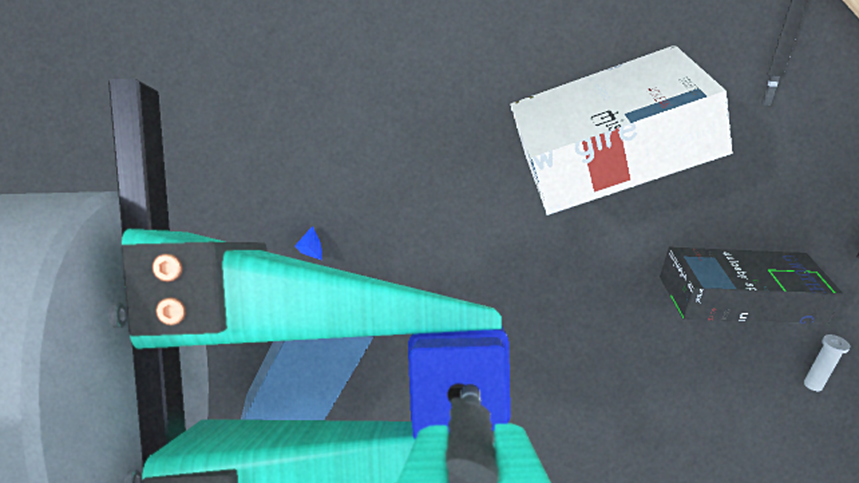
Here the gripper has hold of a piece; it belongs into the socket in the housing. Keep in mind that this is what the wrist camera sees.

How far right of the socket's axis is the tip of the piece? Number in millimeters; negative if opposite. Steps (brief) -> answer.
Leading end at (470, 393), socket at (458, 394)
Gap along the axis ≈ 0.5 mm
Pushed straight in, it lands at (470, 392)
Its miss has a component of 11.3 px right
Scale that way ≈ 5.15 px/mm
Offset = 11.3 / 5.15 = 2.2 mm
So: 2.2
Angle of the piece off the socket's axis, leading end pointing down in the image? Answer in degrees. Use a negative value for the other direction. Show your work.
Leading end at (470, 393)
30 mm back along its center line: (471, 434)
If it were straight, that would be at (471, 434)
The difference has a component of 0.0 px down in the image
At about 6.43 px/mm, that's 0.0 / 6.43 = 0.0 mm
Its back end leans asin(0.0 / 30) = 0° that way
So: 0
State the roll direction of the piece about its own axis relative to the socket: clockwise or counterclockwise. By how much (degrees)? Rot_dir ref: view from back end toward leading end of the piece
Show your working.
Across its leading end, its midline runs from (460, 389) to (479, 396)
Matched to the socket, that would run from (460, 393) to (480, 393)
So it's rolled about 23° clockwise
So: clockwise, 23 deg
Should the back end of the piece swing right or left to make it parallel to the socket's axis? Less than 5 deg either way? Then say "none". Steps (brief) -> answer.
Leading end at (470, 393)
30 mm back along its center line: (471, 434)
If it were straight, that would be at (471, 434)
The difference has a component of 0.0 px left
At about 6.6 px/mm, that's 0.0 / 6.6 = 0.0 mm
Its back end leans asin(0.0 / 30) = 0° that way
So: none
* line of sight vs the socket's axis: 12 deg
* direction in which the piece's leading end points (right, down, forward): [0.00, -0.13, 0.99]
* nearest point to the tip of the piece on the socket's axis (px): (458, 395)
